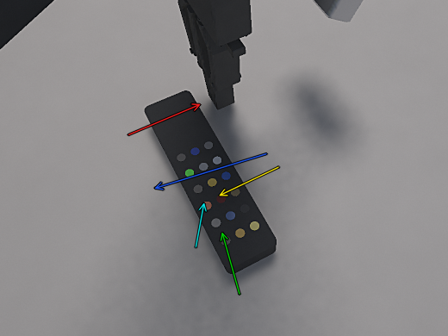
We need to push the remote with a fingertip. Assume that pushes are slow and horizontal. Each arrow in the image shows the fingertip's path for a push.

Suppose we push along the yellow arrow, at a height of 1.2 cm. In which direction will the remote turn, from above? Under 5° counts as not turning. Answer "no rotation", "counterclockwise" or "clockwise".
clockwise
